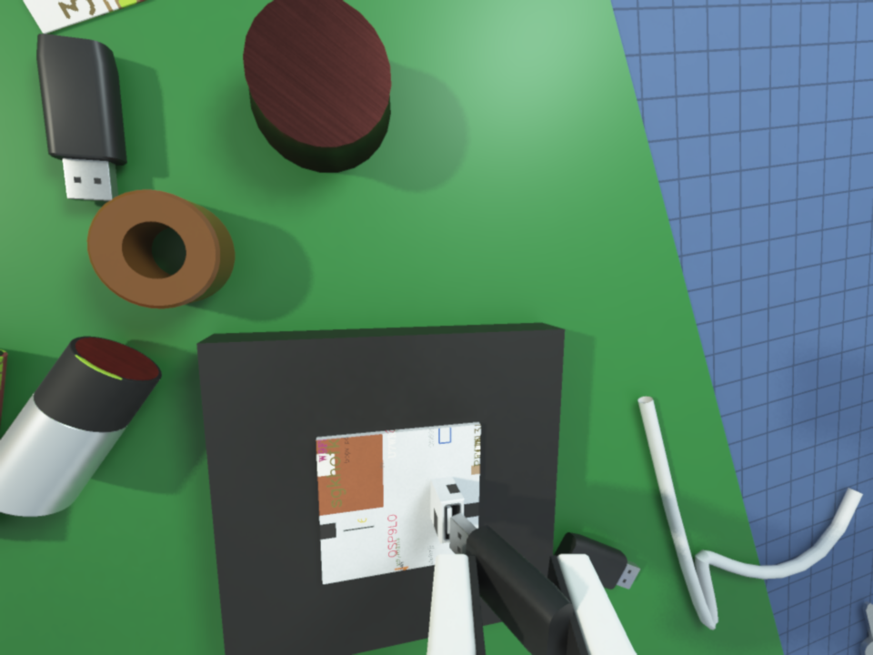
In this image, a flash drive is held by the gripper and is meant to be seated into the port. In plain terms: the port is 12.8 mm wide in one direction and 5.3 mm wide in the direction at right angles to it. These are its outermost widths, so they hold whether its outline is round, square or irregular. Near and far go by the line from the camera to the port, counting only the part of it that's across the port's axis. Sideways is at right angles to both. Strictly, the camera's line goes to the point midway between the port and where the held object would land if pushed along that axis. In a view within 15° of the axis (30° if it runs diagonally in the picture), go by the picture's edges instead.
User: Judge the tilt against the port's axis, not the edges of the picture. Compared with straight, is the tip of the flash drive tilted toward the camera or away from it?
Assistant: The tip is tilted 10° toward the camera.
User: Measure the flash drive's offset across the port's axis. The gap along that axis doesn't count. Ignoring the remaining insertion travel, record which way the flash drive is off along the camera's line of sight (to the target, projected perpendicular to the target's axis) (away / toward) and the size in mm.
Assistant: Away, 1.1 mm
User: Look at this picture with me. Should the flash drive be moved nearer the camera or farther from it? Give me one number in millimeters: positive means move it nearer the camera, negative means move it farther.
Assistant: +1.1 mm
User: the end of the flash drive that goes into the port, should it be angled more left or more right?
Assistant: right
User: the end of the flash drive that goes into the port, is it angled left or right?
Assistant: left
